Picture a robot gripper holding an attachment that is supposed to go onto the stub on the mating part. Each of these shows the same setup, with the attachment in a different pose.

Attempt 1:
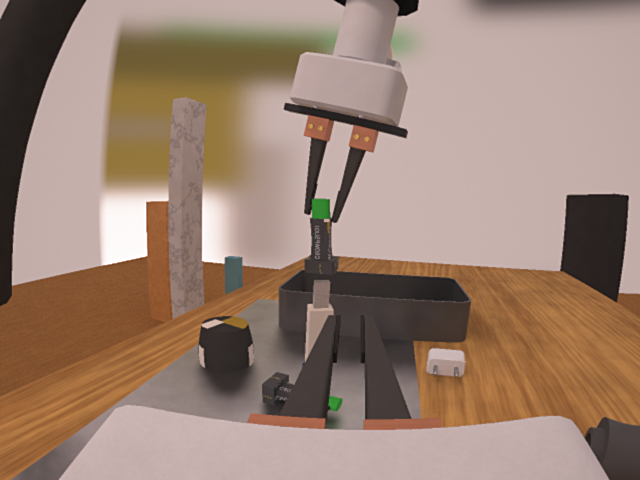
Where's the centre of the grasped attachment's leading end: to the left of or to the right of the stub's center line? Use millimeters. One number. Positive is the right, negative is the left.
-0.8
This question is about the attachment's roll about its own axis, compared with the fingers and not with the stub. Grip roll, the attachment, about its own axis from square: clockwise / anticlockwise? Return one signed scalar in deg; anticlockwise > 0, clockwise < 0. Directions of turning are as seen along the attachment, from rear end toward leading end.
0
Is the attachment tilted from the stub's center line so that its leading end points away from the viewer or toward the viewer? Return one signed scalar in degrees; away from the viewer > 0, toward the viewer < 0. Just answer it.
-2
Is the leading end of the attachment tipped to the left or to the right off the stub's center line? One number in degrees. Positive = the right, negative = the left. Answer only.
4
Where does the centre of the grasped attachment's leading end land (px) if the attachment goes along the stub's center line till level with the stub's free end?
(321, 278)
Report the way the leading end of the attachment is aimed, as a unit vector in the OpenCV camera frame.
[0.01, 0.98, 0.21]

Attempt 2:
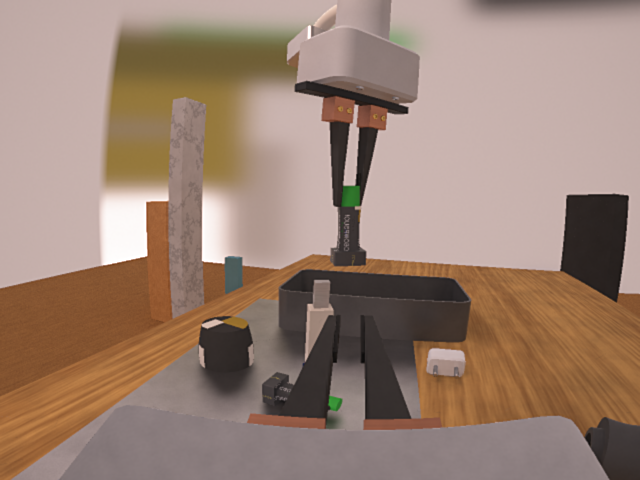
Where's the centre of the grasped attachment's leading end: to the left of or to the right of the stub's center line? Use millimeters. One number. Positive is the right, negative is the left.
18.9
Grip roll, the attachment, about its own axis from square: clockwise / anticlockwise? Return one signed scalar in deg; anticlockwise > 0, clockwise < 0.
-25
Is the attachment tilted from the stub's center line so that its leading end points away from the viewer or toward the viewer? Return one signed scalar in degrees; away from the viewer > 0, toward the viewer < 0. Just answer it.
-4
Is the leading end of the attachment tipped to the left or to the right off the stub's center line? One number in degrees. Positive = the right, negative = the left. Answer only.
3
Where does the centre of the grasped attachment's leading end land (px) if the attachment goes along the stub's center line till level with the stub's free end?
(345, 288)
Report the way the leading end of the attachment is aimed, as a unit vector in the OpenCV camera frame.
[-0.01, 0.98, 0.18]

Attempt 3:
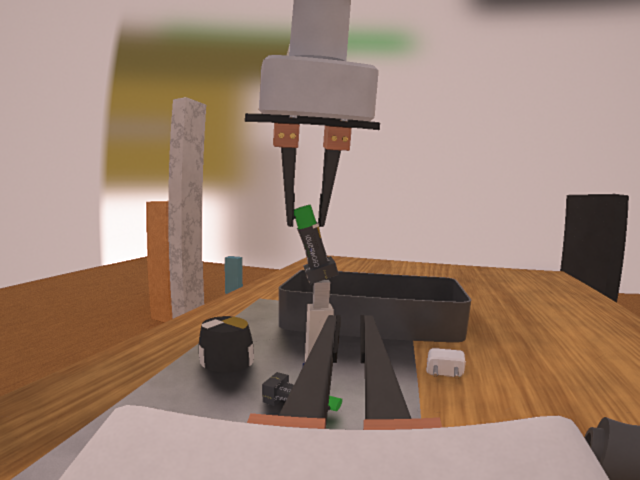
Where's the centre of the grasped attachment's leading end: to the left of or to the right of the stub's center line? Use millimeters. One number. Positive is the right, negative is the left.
0.1
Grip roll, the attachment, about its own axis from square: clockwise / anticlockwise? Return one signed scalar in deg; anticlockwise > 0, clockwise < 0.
0
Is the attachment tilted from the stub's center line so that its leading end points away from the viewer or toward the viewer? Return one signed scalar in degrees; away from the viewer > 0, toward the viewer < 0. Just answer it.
4
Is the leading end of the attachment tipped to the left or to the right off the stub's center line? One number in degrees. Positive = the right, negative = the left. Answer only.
19
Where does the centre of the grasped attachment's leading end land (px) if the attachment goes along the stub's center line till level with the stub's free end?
(322, 281)
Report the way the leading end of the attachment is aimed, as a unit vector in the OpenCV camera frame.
[0.27, 0.91, 0.30]

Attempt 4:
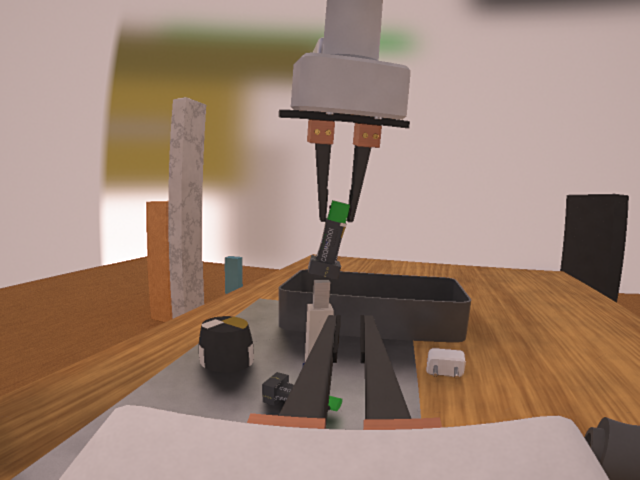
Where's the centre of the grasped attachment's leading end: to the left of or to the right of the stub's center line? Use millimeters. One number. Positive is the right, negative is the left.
0.0
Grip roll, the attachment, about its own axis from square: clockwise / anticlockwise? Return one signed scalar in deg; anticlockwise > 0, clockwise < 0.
-9
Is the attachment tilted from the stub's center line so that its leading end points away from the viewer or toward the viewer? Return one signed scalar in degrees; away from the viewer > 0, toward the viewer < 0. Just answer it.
-4
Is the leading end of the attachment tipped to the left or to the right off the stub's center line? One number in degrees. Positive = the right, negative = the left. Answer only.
-11
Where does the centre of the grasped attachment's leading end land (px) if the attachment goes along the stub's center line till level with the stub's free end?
(322, 281)
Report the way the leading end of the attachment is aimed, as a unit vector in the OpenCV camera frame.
[-0.24, 0.95, 0.19]

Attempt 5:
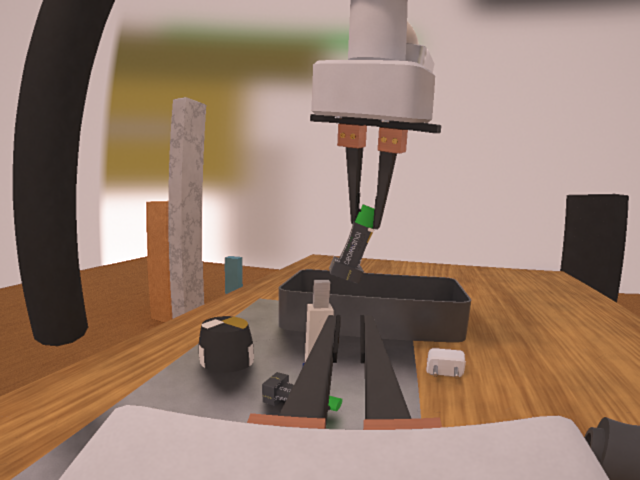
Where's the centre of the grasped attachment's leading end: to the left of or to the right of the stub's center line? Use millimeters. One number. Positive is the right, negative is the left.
16.7
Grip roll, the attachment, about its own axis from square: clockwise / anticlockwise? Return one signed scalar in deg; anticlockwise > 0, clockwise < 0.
31
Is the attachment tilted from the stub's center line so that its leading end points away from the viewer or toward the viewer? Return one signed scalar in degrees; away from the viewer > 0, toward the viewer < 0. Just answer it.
-4
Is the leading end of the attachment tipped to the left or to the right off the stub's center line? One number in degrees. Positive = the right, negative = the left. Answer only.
-17
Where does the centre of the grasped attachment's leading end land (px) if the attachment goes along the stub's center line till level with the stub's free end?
(342, 284)
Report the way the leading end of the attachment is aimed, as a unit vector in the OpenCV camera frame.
[-0.35, 0.92, 0.18]

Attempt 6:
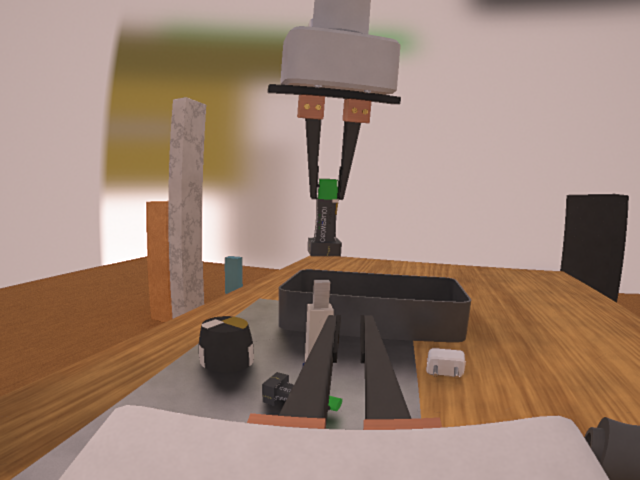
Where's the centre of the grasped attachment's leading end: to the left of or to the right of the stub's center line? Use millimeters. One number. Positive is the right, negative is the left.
0.0
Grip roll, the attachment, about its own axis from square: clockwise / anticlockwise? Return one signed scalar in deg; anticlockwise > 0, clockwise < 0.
0
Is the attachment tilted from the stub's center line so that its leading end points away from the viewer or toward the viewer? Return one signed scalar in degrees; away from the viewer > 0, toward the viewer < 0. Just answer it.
0
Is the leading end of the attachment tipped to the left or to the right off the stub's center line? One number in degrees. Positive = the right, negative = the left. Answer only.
0
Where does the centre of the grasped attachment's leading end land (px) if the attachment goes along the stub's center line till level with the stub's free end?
(322, 281)
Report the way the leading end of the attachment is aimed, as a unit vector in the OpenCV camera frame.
[-0.06, 0.97, 0.25]
